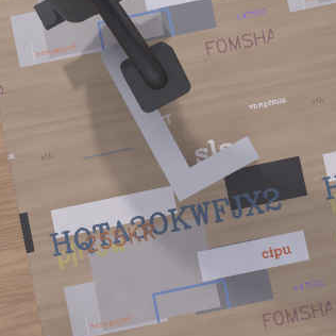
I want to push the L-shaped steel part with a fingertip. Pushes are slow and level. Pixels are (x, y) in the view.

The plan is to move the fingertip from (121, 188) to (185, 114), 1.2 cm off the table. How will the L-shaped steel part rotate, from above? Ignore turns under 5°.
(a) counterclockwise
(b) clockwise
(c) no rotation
c
